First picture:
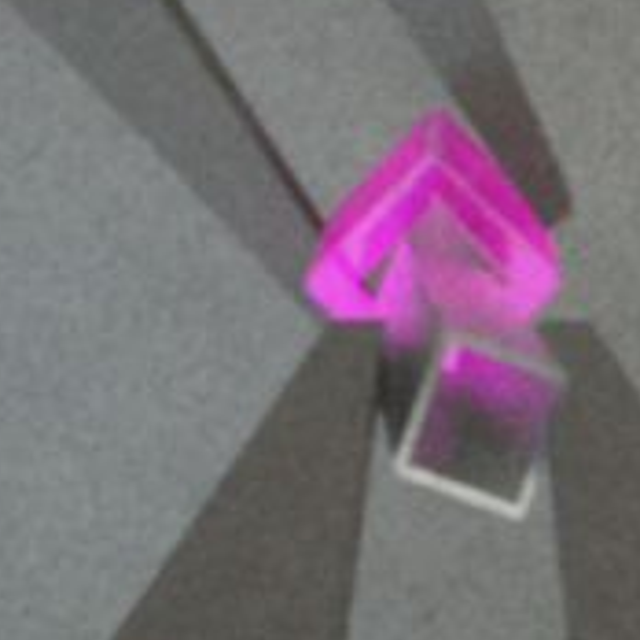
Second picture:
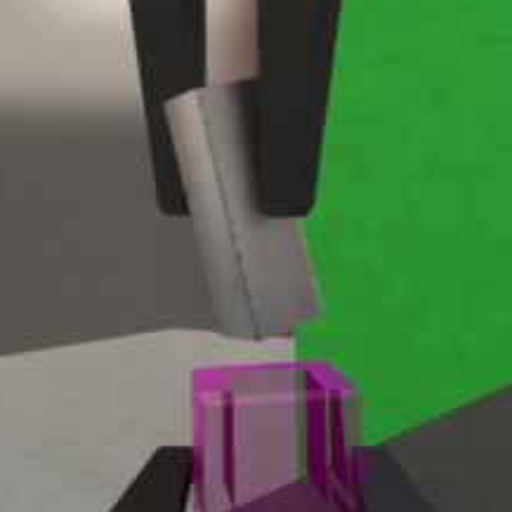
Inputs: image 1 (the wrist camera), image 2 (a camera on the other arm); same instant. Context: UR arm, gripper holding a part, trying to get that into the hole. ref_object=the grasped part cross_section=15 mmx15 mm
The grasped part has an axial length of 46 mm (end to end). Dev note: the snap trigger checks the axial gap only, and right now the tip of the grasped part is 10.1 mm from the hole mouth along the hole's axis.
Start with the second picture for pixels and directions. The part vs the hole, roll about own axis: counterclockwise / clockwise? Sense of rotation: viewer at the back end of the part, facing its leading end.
counterclockwise

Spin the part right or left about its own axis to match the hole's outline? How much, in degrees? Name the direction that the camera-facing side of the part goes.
left, 21.7°

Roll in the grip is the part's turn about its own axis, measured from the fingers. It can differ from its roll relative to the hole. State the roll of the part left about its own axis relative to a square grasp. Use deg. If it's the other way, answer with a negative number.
20.8

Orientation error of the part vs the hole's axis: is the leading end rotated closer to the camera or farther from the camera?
farther

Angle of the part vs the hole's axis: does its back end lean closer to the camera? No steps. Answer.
yes

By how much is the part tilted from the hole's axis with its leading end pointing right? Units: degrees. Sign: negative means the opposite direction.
13.1

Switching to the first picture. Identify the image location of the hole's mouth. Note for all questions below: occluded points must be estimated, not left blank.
(432, 281)

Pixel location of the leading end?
(428, 310)

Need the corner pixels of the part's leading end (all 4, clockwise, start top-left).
(399, 238), (496, 276), (457, 383), (359, 345)

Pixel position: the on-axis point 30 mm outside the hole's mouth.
(425, 380)

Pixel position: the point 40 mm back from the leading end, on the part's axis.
(474, 404)

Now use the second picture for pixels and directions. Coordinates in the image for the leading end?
(271, 325)

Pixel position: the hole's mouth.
(271, 380)

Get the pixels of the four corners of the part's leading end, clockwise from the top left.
(218, 336), (282, 310), (325, 314), (258, 342)

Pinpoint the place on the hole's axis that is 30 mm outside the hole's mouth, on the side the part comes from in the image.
(268, 218)

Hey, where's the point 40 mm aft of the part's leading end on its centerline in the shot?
(219, 118)

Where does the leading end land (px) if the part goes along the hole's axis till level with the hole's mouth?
(272, 381)

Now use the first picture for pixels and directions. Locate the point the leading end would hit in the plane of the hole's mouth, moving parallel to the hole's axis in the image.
(430, 280)

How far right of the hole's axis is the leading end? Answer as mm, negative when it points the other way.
-0.3

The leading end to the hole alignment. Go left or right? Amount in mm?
right, 0.3 mm
